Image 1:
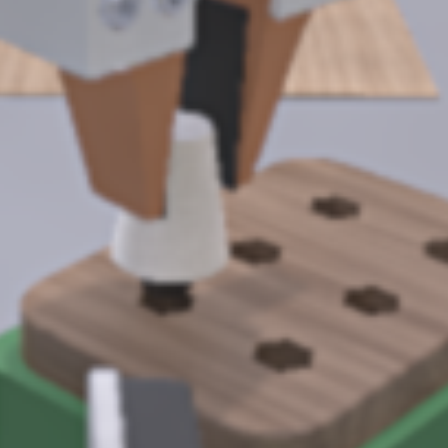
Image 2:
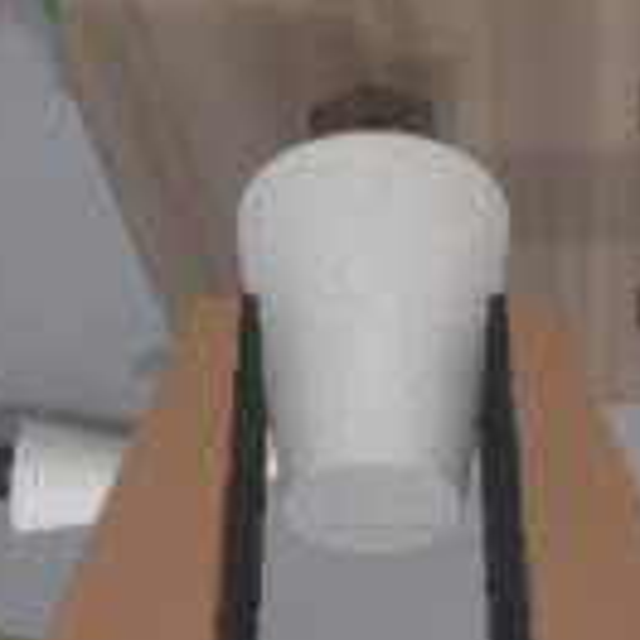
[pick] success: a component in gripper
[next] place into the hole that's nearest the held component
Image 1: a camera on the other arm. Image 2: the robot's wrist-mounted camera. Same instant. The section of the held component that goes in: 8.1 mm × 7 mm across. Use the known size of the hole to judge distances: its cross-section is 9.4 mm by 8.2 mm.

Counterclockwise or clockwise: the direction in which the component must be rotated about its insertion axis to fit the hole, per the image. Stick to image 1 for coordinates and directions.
counterclockwise

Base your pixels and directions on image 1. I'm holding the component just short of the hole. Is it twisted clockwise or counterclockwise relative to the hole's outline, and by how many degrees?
Clockwise, 7.3 degrees.
